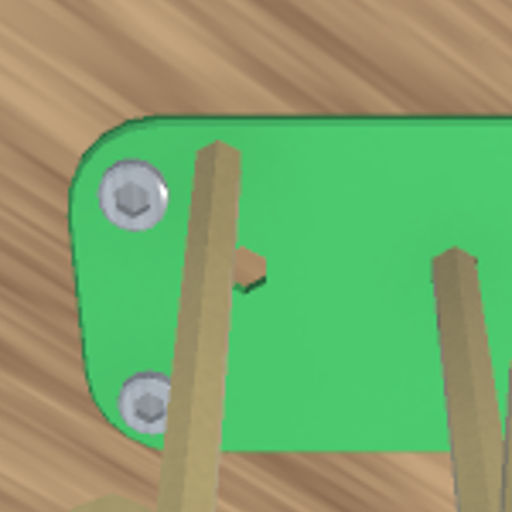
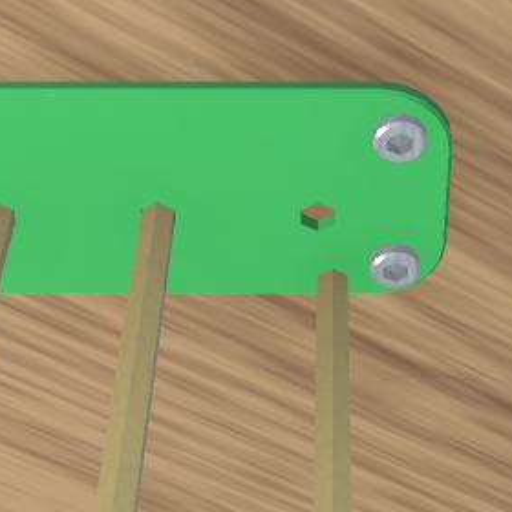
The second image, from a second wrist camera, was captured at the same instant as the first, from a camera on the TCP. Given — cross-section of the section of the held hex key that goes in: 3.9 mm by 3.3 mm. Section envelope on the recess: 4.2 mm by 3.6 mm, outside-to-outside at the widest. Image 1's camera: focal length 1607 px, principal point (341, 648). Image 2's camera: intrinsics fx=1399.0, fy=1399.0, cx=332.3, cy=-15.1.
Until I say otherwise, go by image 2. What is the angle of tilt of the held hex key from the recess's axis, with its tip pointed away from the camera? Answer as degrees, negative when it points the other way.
11
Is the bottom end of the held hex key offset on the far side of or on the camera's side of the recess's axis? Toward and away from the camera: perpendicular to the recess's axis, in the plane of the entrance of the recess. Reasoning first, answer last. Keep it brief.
Image 2: tip at (332, 281), recess at (318, 217)
Image 1: tip at (219, 160), recess at (243, 270)
Let g be the gap along the axis, d the offset away from image 2's camera, and s the offset to the right in image 2
s ≈ 1.5 mm
In image 2 it looks 6.9 mm out along the axis: 0.7 g + 0.71 d - 0.01 s = 6.9
In image 1 it looks -7.9 mm out along the axis: 0.42 g - 0.9 d + 0.12 s = -7.9
Solving: g = 0.5 mm, d = 9.2 mm
Answer: Far side
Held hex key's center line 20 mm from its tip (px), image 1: (204, 320)
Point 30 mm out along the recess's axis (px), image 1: (221, 466)
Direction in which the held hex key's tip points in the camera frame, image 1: [0.00, -0.75, 0.66]
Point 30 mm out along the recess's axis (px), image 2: (315, 459)
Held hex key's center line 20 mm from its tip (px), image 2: (332, 407)
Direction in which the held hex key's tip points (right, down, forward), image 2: [0.00, -0.41, 0.91]
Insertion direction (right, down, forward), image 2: [0.00, -0.57, 0.82]
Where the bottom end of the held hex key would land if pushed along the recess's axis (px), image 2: (332, 278)
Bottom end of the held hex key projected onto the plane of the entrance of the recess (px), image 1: (219, 158)
